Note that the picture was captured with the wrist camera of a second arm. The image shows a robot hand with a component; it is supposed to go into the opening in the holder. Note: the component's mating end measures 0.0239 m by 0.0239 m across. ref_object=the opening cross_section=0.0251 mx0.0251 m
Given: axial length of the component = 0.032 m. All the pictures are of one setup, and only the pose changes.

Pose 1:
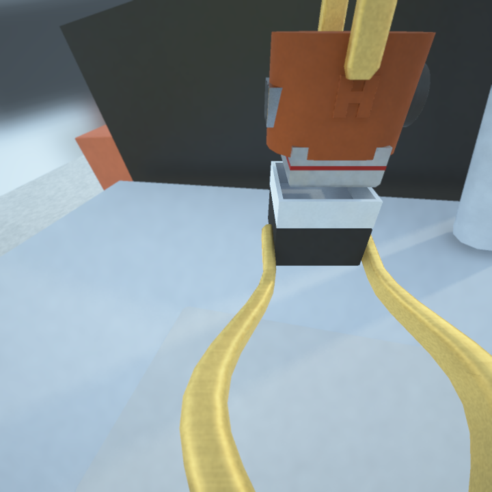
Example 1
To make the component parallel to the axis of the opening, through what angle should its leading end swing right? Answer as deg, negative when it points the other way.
0
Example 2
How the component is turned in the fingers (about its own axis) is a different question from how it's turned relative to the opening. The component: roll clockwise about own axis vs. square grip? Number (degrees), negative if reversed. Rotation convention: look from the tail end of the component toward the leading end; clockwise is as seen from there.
0
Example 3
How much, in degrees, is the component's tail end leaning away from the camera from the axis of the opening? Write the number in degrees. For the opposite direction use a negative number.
0

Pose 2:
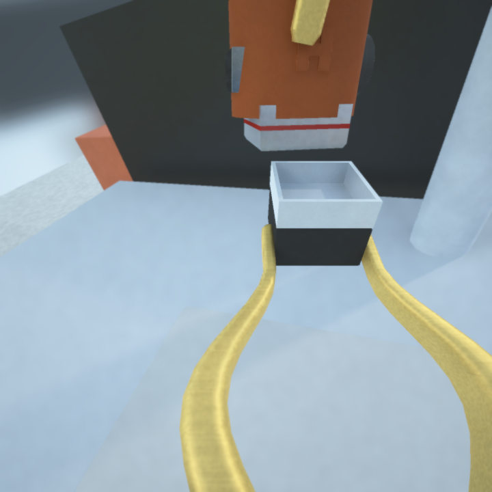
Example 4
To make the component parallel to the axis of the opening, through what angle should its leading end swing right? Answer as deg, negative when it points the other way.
-3
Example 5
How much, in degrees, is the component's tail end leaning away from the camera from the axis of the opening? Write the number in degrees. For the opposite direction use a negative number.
9

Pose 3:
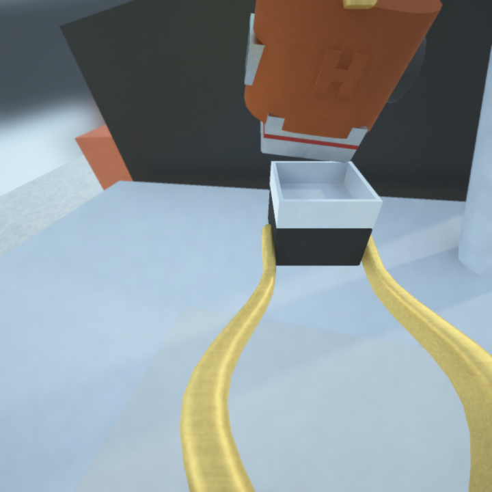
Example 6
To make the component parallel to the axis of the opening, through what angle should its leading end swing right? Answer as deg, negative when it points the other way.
12
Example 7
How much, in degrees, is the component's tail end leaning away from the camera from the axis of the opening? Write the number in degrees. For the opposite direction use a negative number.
-17

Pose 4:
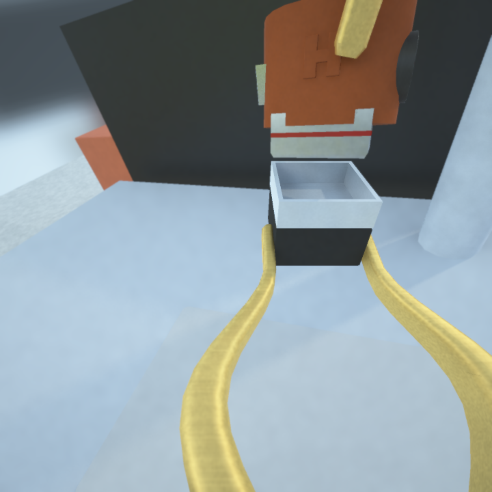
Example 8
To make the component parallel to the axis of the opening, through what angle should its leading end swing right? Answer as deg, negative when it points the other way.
-6
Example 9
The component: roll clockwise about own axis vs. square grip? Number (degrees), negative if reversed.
23
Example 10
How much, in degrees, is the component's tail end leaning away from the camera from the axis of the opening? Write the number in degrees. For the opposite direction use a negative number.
16

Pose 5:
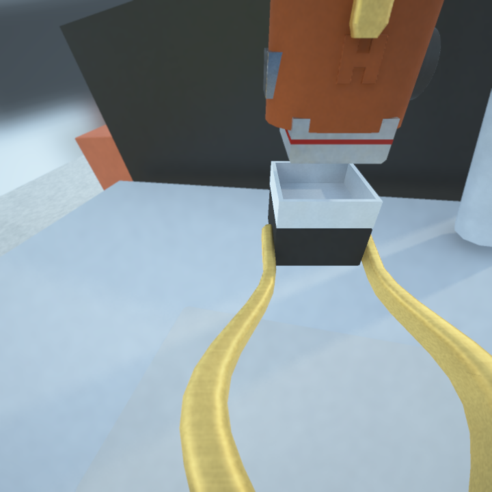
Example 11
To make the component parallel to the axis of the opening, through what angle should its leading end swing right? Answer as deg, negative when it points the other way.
0
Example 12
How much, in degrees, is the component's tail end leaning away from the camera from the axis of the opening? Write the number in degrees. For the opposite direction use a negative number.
0

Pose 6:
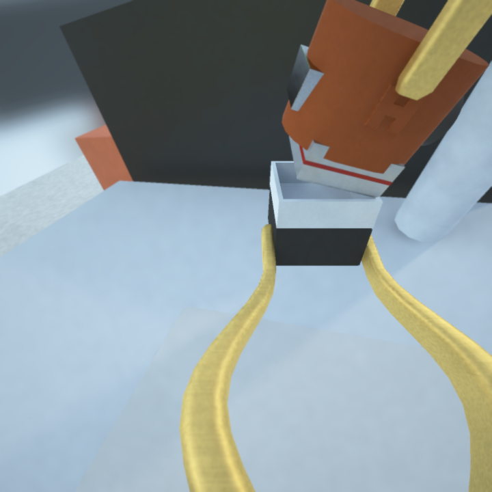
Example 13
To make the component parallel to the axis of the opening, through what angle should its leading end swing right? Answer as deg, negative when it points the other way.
18
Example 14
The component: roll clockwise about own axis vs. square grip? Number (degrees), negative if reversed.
0
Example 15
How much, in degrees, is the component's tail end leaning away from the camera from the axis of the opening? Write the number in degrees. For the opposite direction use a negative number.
-7

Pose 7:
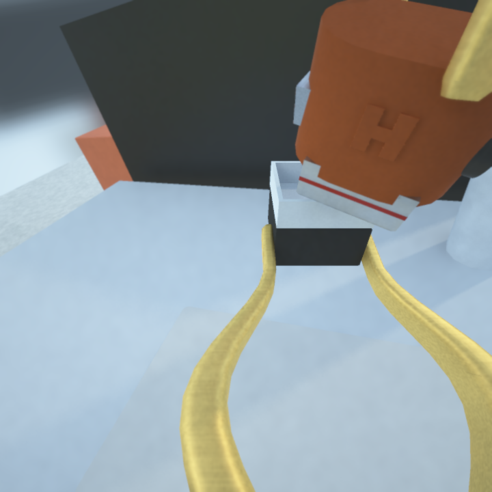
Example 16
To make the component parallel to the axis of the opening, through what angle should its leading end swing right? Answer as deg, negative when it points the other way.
7
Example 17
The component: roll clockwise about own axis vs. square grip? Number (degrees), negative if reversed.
29
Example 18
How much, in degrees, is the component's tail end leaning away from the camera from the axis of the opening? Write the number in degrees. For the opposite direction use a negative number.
-16

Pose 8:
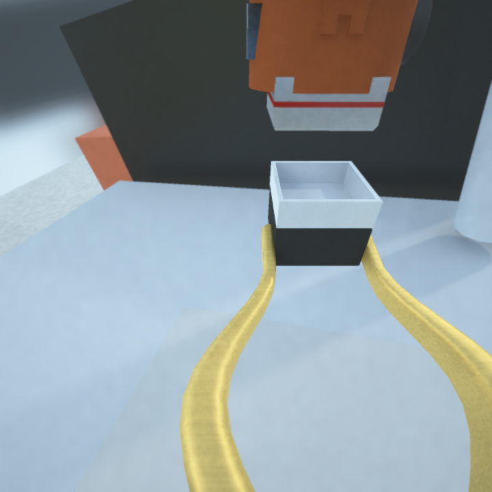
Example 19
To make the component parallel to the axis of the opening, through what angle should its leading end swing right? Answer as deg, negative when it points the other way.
-1
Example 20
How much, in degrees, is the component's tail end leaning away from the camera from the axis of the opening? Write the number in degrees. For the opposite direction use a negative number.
3
